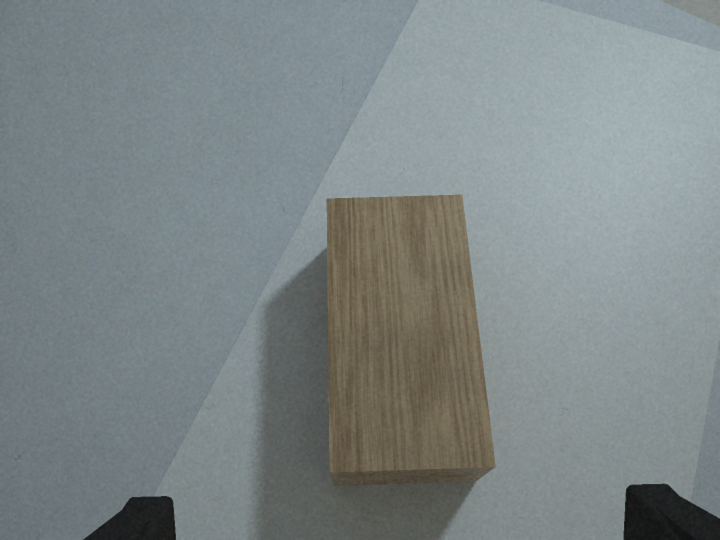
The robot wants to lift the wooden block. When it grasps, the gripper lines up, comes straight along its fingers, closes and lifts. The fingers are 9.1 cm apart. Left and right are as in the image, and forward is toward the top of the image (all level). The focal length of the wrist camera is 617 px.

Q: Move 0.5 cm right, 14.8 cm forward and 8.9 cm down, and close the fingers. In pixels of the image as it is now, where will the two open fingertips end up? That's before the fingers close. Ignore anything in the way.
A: [287, 176] and [495, 171]

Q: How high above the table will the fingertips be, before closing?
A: 5.3 cm

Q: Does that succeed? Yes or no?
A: No
